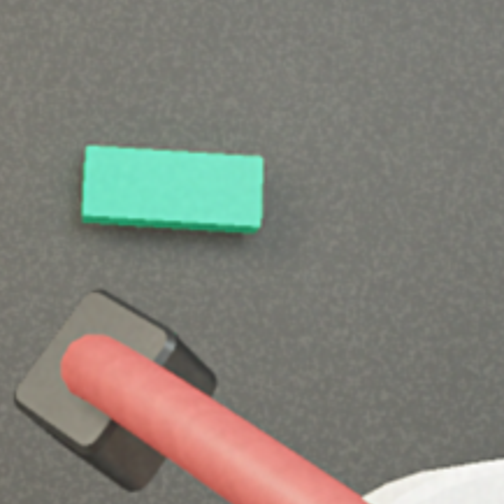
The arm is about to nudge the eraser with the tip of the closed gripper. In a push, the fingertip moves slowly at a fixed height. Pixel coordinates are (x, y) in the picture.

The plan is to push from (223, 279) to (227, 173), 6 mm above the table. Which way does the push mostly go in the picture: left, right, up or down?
up

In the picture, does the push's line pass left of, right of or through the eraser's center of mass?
Right of it

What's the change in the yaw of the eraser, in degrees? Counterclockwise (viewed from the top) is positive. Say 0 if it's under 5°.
39
